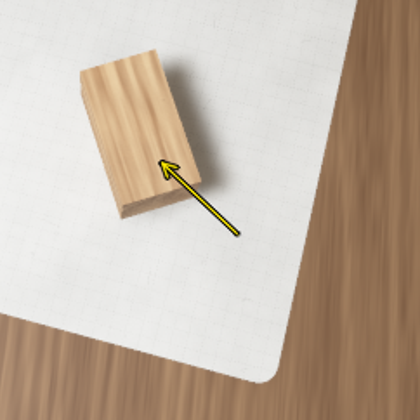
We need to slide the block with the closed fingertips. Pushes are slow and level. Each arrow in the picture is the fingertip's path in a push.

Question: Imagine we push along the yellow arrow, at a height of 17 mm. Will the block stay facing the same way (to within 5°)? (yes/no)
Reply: yes
